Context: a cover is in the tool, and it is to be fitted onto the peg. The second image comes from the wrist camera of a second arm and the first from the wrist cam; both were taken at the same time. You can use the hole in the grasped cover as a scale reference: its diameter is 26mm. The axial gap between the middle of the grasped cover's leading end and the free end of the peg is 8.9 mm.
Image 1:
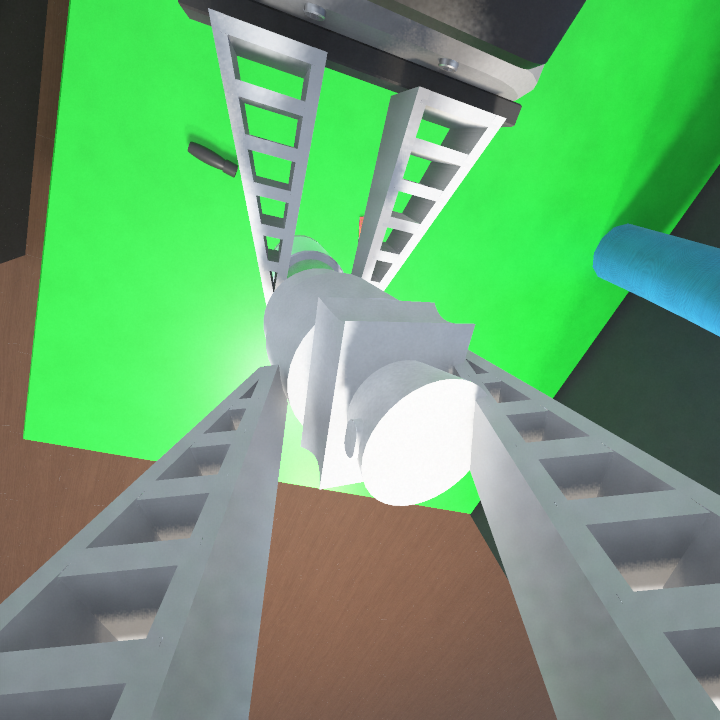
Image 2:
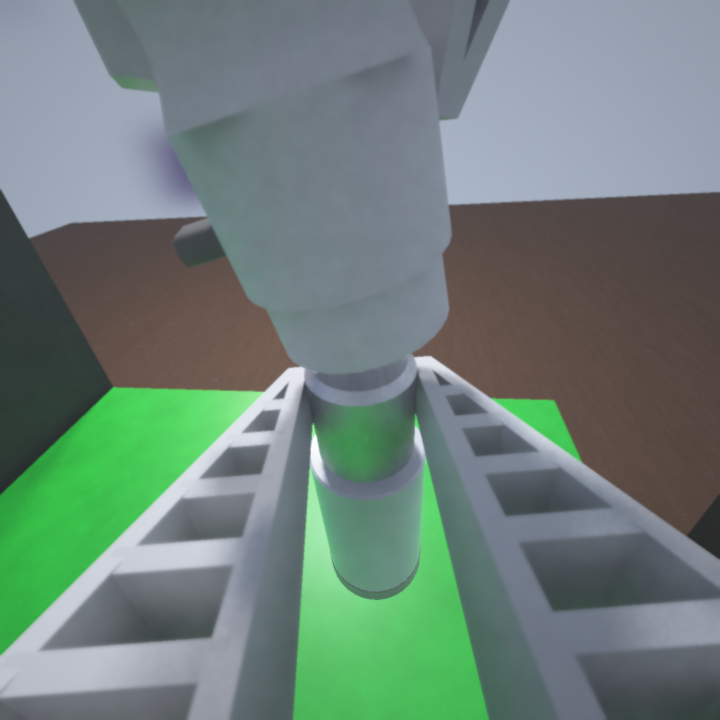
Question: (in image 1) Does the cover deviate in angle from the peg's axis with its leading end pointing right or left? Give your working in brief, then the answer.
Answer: Leading end at (316, 321)
50 mm back along its center line: (386, 397)
If it were straight, that would be at (345, 396)
The difference has a component of 38.1 px right
At about 4.68 px/mm, that's 38.1 / 4.68 = 8.1 mm
Its tail end leans asin(8.1 / 50) = 9° that way, so its leading end points left
So: left
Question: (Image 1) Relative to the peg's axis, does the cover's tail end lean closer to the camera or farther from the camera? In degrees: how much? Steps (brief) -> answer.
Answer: Leading end at (316, 321)
50 mm back along its center line: (386, 397)
If it were straight, that would be at (345, 396)
The difference has a component of 19.2 px farther from the camera
At about 3.95 px/mm, that's 19.2 / 3.95 = 4.9 mm
Its tail end leans asin(4.9 / 50) = 6° that way, so its leading end points closer to the camera
So: 6° farther
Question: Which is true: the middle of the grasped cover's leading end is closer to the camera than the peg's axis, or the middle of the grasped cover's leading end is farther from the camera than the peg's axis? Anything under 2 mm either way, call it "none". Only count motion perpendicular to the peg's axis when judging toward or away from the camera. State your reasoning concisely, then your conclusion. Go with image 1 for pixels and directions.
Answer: Image 1: leading end at (316, 321), peg at (319, 308)
Image 2: leading end at (363, 319), peg at (359, 359)
Let g be the gap along the axis, d the offset away from image 1's camera, and s the offset to the right in image 1
s ≈ -2.4 mm
In image 1 it looks 3.3 mm out along the axis: 0.31 g + 0.95 d + 0.03 s = 3.3
In image 2 it looks 8.3 mm out along the axis: 0.8 g + 0.5 d - 0.32 s = 8.3
Solving: g = 9.0 mm, d = 0.6 mm
So: none
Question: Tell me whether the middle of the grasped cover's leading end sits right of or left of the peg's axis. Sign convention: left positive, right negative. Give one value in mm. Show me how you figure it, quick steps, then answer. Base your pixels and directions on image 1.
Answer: Leading end at (316, 321), peg at (319, 308)
Gap along the axis ≈ 8.9 mm
Pushed straight on, it lands at (313, 313)
Its miss has a component of 7.0 px left
Scale that way ≈ 2.88 px/mm
Offset = 7.0 / 2.88 = 2.4 mm
So: 2.4
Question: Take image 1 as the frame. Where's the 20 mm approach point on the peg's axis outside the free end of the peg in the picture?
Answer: (327, 327)
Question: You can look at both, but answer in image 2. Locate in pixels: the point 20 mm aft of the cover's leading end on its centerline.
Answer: (335, 224)
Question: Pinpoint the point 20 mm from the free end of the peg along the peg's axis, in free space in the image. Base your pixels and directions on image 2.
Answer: (352, 273)
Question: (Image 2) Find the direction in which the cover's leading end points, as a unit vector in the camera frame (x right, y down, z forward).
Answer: [0.26, 0.76, 0.60]
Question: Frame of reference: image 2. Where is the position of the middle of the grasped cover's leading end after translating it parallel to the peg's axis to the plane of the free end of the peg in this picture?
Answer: (366, 354)
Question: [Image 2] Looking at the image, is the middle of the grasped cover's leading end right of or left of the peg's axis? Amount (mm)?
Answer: 1.6 mm right
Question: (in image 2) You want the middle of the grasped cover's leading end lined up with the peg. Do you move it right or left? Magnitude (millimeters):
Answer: 1.6 mm left
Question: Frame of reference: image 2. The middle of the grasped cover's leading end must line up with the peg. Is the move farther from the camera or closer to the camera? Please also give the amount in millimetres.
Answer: 1.9 mm closer
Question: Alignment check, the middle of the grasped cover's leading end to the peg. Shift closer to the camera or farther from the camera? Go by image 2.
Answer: closer
